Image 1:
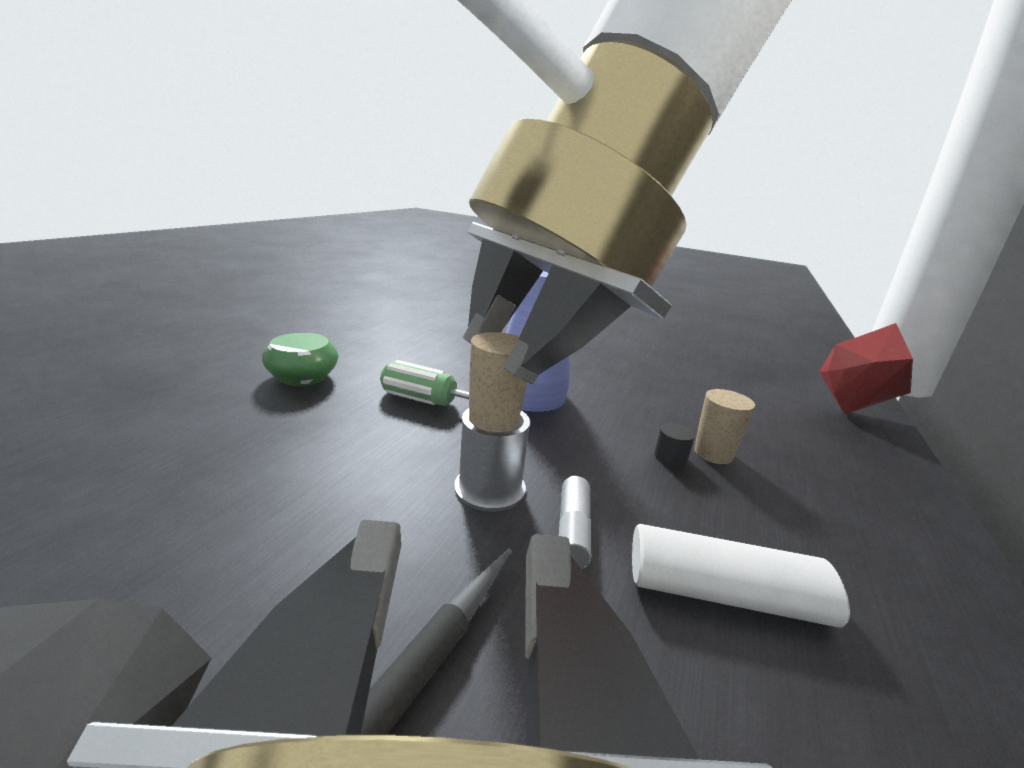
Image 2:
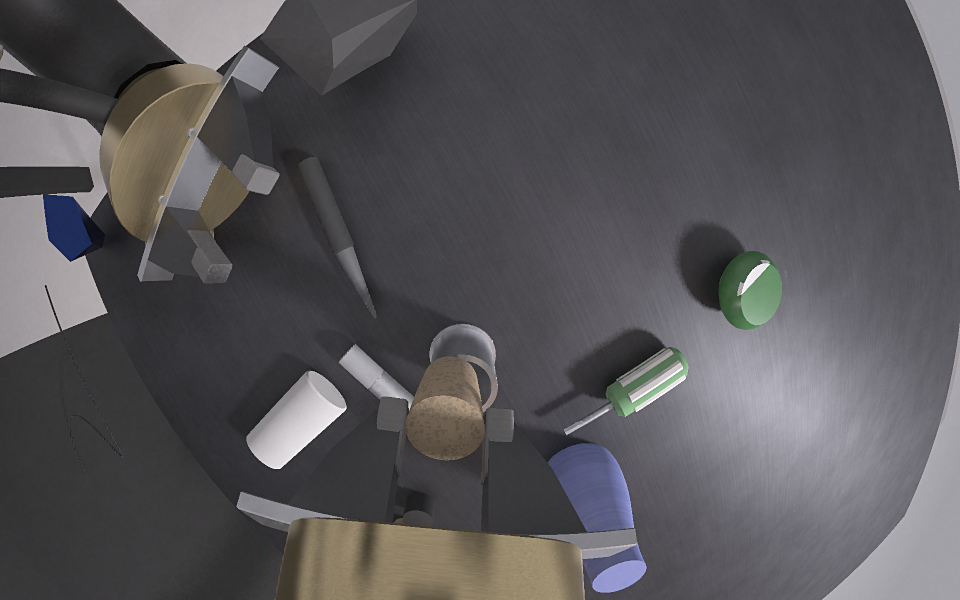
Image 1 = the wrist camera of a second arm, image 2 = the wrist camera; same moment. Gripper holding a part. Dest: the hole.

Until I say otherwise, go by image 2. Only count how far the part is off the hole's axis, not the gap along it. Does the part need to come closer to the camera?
No.
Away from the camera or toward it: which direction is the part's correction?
Away from the camera.
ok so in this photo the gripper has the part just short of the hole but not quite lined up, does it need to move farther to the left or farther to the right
farther to the right
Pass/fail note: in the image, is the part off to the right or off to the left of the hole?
Off to the left
